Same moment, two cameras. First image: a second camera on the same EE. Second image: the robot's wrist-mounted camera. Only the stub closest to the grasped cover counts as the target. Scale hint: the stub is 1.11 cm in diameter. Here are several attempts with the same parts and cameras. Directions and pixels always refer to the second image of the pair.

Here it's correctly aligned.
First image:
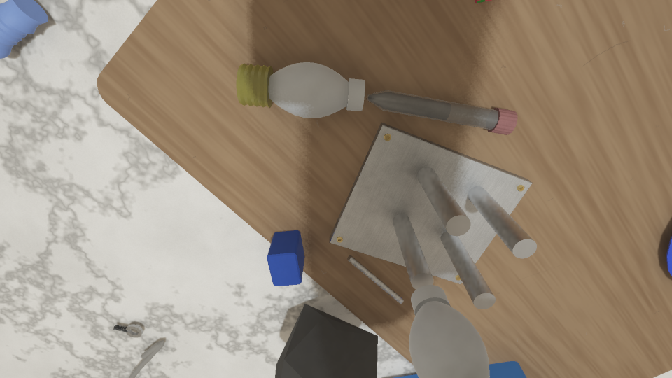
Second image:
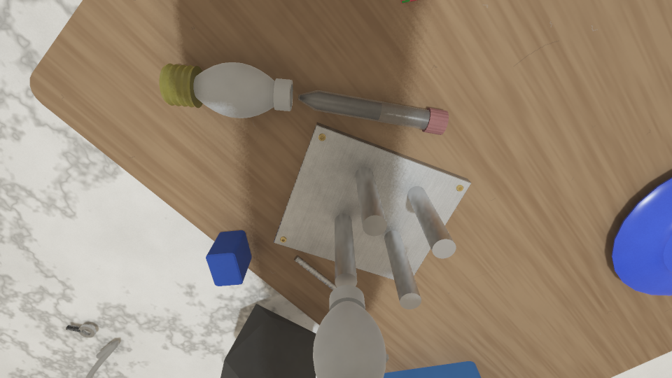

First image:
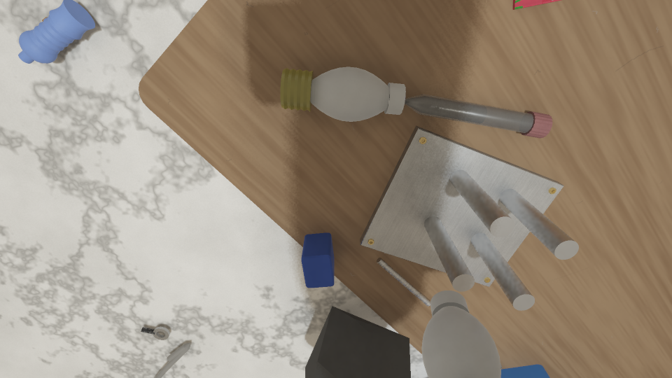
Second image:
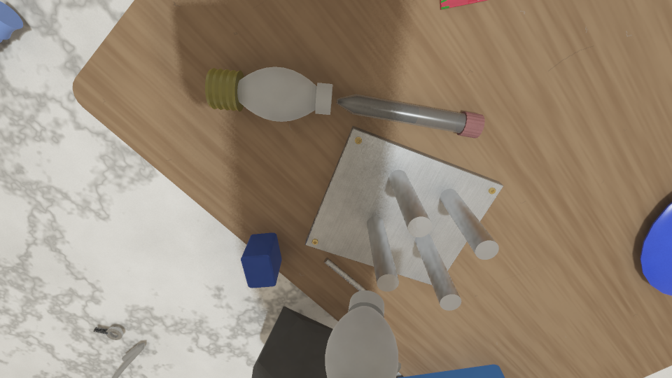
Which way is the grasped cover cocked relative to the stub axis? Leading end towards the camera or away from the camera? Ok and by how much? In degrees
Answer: away, 4 deg
